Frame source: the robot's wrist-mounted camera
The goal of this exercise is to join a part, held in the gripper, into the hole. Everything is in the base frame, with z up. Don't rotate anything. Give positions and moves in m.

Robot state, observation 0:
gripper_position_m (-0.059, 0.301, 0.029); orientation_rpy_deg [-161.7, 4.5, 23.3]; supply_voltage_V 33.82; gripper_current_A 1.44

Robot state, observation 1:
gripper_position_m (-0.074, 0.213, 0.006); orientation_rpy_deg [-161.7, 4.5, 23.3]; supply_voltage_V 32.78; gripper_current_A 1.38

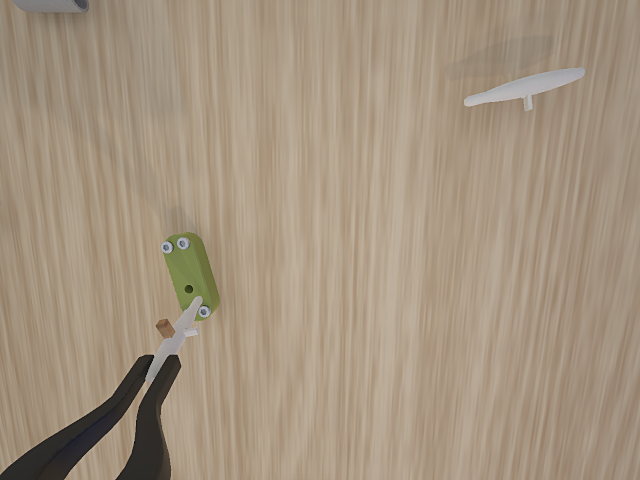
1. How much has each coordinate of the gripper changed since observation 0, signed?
(-0.015, -0.088, -0.023)

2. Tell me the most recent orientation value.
[-161.7, 4.5, 23.3]

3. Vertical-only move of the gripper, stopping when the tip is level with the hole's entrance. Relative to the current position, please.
(0.000, 0.000, -0.002)

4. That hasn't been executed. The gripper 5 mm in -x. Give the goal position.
(-0.079, 0.213, 0.006)
